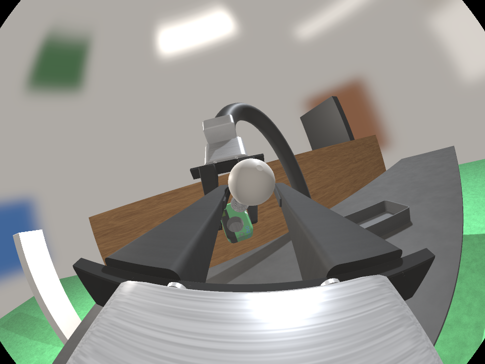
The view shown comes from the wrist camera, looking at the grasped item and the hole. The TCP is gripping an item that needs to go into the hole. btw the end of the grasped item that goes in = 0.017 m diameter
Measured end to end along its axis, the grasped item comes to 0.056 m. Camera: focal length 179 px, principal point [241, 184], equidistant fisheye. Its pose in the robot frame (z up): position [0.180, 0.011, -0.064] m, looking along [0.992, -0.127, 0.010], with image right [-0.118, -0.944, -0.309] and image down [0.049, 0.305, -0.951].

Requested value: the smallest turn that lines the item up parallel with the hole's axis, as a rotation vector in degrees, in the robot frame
[-9, 5, -16]

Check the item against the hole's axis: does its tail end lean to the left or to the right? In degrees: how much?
18.7 degrees right

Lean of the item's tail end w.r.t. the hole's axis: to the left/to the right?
Right

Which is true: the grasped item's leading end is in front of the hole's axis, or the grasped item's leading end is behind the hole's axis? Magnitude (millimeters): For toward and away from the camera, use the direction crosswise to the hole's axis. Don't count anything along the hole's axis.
7.5 mm behind

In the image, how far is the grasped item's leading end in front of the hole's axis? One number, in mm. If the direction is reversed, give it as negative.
-7.5

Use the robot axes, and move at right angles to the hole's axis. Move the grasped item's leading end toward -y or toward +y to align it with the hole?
+y

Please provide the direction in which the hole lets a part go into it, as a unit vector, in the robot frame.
[0.86, 0.00, -0.52]

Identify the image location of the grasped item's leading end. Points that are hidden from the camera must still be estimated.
[238, 204]

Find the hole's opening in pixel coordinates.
[235, 224]

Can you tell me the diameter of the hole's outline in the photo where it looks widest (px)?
17

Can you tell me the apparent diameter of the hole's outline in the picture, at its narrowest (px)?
16

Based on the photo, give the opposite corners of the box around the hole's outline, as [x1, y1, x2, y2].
[226, 216, 243, 232]

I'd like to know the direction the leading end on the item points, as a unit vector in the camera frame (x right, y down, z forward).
[-0.27, 0.54, 0.80]

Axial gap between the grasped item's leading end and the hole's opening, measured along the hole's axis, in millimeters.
Can't tell exactly at this size: about 15 to 35 mm. A closer look would settle it.

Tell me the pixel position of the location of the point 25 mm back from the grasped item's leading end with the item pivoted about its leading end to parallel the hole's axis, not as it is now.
[236, 191]

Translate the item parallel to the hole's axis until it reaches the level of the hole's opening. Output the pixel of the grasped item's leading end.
[240, 216]
